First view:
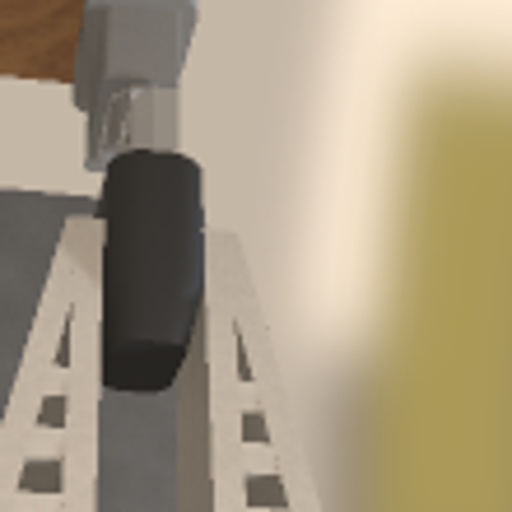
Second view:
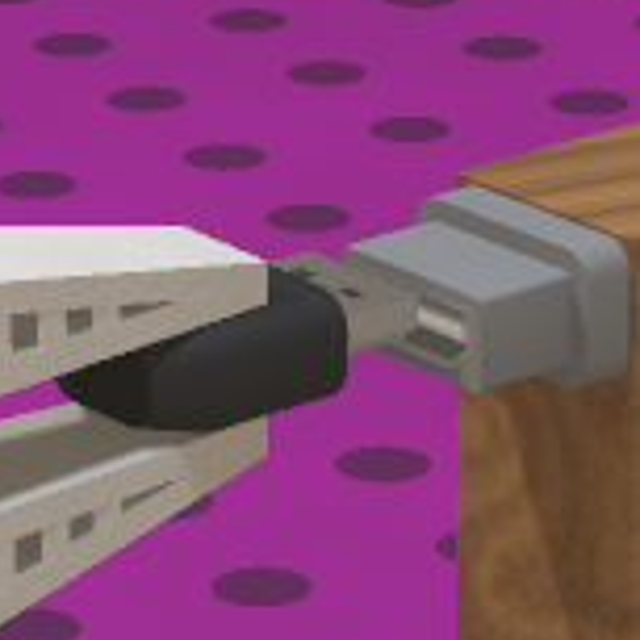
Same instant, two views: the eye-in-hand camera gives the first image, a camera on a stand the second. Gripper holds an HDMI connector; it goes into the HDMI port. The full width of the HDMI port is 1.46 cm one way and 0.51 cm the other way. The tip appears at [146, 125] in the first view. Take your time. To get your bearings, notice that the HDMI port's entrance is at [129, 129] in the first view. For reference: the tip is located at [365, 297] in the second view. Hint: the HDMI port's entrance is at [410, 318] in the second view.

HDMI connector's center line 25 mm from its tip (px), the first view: [143, 336]
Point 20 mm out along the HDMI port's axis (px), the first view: [125, 287]
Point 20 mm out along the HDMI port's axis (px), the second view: [223, 373]
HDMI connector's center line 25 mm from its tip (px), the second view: [132, 365]
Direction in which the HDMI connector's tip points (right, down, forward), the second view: [0.76, -0.15, 0.63]
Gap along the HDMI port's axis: 2 mm
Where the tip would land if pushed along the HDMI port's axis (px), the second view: [382, 292]
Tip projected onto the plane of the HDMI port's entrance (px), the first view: [146, 111]

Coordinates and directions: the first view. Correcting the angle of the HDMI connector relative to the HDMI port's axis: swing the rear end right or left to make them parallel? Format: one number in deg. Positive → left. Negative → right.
0

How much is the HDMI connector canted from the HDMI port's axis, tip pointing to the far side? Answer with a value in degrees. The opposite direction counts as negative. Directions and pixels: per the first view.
-1

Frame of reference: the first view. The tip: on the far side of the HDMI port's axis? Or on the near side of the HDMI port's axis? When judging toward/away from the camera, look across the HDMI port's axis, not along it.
Near side

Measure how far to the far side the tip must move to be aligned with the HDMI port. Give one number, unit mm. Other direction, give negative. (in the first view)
3

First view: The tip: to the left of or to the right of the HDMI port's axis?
Right

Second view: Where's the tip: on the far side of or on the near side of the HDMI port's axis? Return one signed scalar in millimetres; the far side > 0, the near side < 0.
3

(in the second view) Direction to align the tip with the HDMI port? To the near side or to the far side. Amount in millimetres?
Near side, 3 mm

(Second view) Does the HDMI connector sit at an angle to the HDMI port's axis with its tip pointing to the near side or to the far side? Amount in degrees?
Far side, 1 degree
